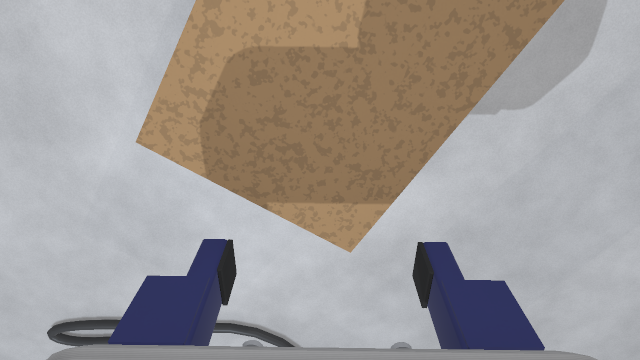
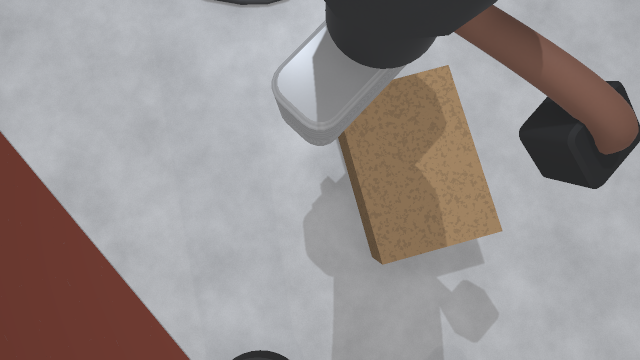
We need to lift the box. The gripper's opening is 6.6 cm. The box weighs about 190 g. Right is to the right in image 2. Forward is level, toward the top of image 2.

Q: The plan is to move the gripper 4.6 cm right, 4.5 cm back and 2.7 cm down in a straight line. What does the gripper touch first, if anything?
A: The box
